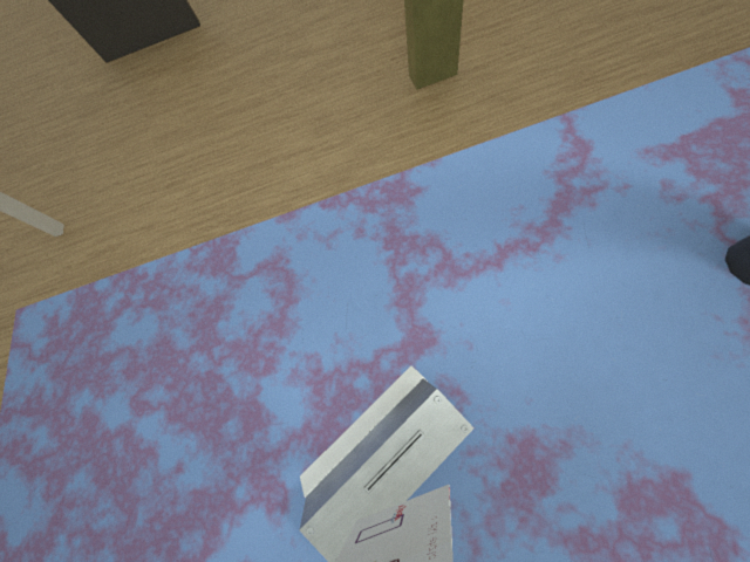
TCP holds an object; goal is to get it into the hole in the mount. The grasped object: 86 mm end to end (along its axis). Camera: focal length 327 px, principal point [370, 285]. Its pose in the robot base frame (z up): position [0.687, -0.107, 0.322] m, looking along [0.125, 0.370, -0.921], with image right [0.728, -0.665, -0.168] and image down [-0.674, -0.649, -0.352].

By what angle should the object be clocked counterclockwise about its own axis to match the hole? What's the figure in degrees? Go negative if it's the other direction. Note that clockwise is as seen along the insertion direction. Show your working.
Across its tip, its midline runs from [359, 520] to [446, 485]
Matched to the hole, that would run from [367, 536] to [436, 470]
So it's rolled about 19° clockwise
Final answer: +19
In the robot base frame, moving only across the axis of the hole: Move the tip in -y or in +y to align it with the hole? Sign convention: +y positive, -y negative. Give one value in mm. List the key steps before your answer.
Move right ≈ 4.1 mm, along [0.92, -0.37, -0.15]
Move away from the camera ≈ 8.9 mm, along [-0.40, -0.85, -0.33]
y: 4.1 × -0.37 + 8.9 × -0.85 = -9.1 mm
Final answer: -9.1
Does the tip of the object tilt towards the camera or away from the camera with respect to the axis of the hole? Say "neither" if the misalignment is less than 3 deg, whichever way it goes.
away
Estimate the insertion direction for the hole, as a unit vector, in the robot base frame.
[0.00, 0.36, -0.93]
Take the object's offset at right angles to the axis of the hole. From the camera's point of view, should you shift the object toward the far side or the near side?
The far side
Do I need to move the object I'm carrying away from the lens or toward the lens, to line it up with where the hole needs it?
I need to move it away from the lens.
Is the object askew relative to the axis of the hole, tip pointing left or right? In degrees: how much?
right, 14 deg
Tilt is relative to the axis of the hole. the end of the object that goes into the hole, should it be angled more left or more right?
left
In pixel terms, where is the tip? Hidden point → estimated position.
[402, 503]
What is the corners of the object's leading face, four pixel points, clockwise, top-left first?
[358, 519], [446, 485], [447, 486], [359, 521]
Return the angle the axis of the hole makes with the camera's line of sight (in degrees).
24 deg
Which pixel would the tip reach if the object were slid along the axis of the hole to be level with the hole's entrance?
[385, 451]
